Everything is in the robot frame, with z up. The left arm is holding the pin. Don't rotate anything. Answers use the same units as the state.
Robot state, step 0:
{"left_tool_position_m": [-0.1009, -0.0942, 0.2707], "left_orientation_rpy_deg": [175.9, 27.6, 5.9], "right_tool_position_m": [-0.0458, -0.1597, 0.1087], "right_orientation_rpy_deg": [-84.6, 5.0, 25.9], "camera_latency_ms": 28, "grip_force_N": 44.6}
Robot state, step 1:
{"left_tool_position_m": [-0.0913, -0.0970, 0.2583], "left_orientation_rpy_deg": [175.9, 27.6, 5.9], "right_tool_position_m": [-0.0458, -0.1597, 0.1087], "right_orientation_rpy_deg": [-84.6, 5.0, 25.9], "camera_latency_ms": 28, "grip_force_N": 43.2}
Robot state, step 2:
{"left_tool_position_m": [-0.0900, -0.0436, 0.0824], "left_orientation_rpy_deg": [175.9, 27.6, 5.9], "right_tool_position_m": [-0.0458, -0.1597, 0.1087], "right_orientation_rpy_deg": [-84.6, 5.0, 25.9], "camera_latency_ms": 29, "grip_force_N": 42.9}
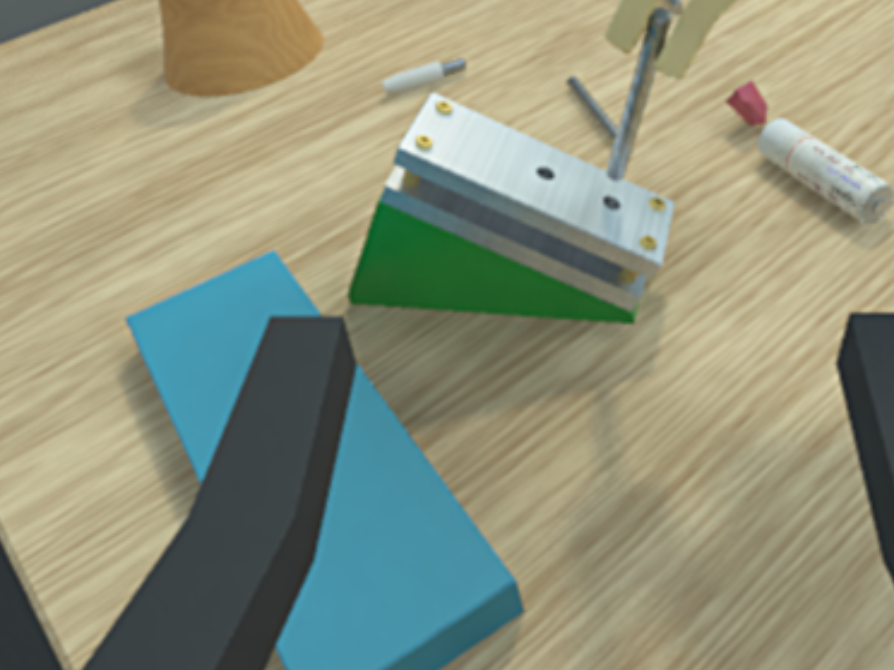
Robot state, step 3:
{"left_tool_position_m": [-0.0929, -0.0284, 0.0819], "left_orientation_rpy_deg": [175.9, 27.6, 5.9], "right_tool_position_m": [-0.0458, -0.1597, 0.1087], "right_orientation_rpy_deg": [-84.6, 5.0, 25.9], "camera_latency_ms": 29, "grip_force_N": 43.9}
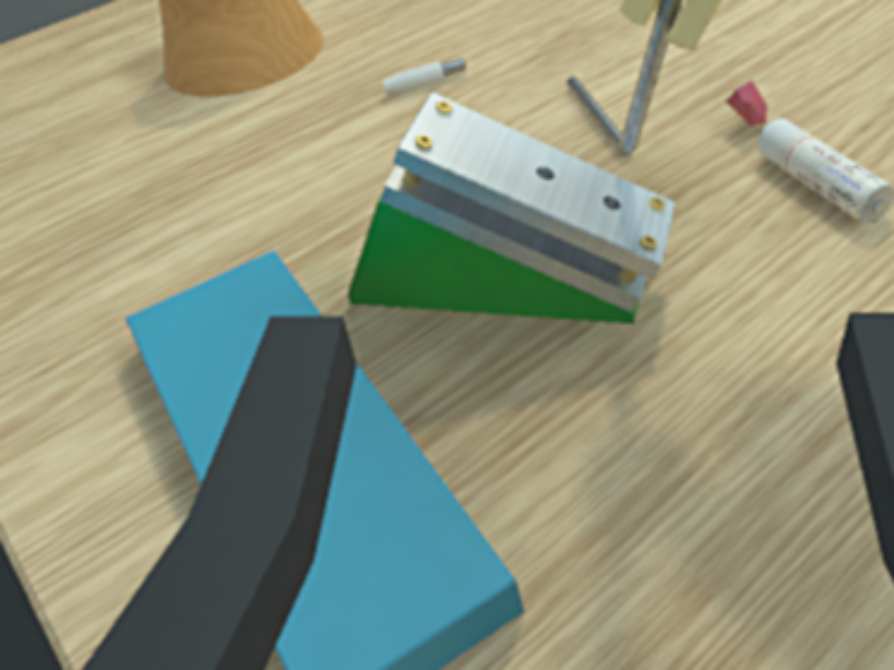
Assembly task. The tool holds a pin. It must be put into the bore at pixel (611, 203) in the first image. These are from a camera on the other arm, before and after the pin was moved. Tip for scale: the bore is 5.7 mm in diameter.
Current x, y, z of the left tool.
[-0.0929, -0.0284, 0.0819]
